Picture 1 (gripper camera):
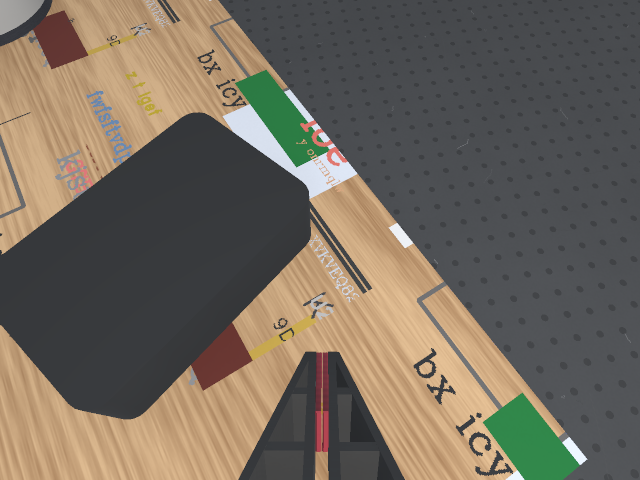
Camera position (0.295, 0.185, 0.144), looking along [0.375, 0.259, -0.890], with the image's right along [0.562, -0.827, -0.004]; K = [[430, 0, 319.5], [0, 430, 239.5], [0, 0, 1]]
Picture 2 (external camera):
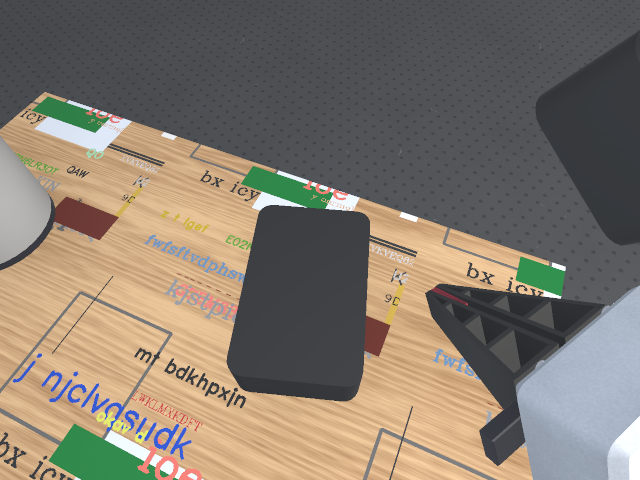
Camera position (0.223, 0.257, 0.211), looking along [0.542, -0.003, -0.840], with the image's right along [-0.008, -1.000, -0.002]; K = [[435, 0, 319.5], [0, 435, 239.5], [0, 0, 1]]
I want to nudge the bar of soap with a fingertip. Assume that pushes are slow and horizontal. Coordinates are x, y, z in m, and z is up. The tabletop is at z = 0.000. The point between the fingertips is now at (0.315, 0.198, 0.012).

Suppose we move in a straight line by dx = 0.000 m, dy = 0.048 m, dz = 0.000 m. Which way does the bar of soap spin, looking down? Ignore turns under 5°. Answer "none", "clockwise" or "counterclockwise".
none

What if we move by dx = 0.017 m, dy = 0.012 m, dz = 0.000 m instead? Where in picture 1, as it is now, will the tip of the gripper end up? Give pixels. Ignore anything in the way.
(321, 304)

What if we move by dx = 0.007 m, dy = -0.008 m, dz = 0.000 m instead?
(359, 366)

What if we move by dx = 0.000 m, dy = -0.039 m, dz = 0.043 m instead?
(496, 449)

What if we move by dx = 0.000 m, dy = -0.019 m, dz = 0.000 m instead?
(375, 408)

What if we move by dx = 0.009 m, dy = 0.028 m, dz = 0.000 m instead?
(266, 296)
